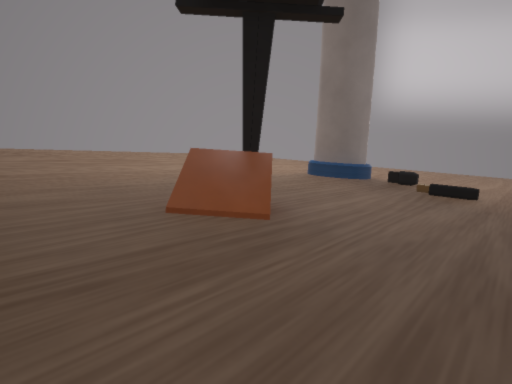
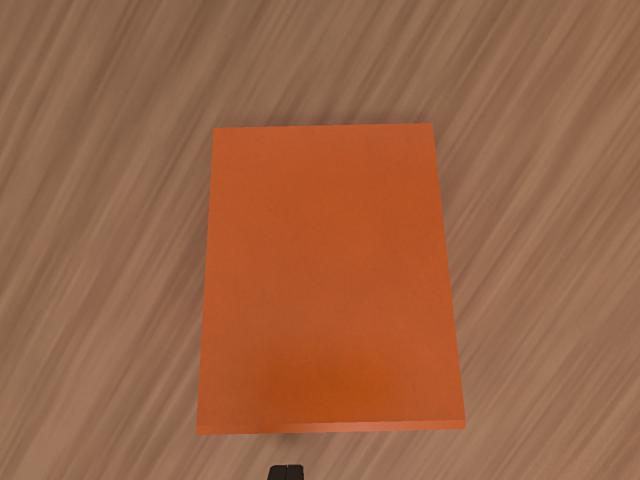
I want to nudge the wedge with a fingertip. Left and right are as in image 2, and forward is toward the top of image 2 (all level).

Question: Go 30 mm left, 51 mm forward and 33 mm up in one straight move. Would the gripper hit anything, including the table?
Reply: Yes
